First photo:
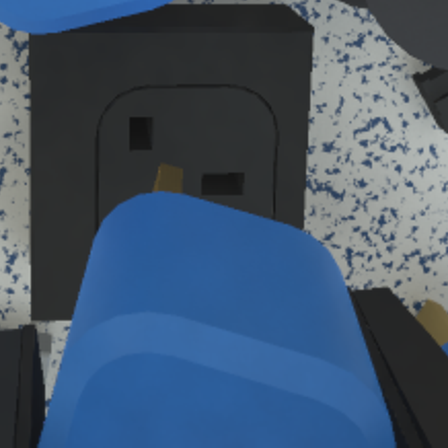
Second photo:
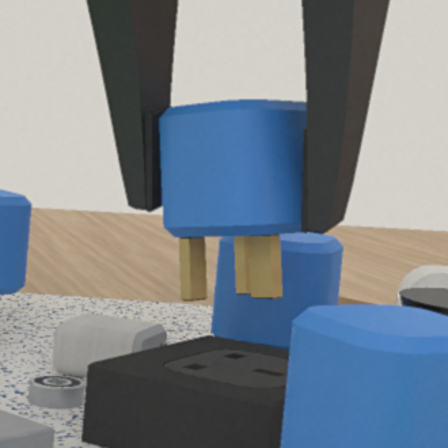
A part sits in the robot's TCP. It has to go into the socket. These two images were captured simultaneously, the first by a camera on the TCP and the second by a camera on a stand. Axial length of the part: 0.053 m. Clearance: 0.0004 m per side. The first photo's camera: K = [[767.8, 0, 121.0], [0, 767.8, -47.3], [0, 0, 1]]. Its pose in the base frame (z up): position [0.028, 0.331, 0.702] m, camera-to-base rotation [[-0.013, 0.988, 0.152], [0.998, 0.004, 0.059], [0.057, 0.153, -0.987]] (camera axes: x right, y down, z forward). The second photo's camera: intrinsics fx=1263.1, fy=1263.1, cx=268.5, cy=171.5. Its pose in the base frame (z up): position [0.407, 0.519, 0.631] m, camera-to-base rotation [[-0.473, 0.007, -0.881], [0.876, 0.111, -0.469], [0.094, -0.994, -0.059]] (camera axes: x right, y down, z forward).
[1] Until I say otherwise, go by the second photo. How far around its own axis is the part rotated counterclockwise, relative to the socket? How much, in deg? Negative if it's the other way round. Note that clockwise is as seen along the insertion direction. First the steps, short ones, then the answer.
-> Across its leading end, its midline runs from (217, 297) to (277, 298)
Matched to the socket, that would run from (211, 297) to (283, 297)
So it's rolled about 14° clockwise
=> -14
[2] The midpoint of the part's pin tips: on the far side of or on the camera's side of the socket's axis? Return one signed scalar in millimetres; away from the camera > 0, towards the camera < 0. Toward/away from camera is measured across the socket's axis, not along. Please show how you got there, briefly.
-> The second photo: leading end at (246, 297), socket at (245, 367)
The first photo: leading end at (202, 251), socket at (186, 184)
Let g be the gap along the axis, d the offset away from the second photo's camera, and s the offset to the right in the second photo
s ≈ -1.4 mm
In the second photo it looks 19.0 mm out along the axis: 0.98 g + 0.21 d = 19.0
In the first photo it looks 11.7 mm out along the axis: 0.45 g - 0.88 d - 0.16 s = 11.7
Solving: g = 20.0 mm, d = -2.8 mm
=> -2.8
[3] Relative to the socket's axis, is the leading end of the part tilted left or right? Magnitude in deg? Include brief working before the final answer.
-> Leading end at (246, 297)
50 mm back along its center line: (239, 117)
If it were straight, that would be at (263, 118)
The difference has a component of 24.0 px left
At about 3.62 px/mm, that's 24.0 / 3.62 = 6.6 mm
Its back end leans asin(6.6 / 50) = 8° that way, so its leading end points right
=> 8 degrees right
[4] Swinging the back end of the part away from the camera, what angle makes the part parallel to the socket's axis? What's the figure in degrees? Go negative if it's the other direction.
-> -5
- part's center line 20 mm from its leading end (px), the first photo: (203, 319)
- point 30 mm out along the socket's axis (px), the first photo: (212, 266)
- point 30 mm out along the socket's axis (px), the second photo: (255, 261)
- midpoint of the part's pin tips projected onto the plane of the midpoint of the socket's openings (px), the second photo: (239, 369)
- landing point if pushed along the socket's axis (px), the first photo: (186, 198)
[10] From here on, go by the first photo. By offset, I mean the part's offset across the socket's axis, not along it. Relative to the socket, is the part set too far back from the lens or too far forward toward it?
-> Too far back from the lens, 3.0 mm.
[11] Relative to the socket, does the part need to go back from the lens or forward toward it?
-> Forward toward the lens, 3.0 mm.
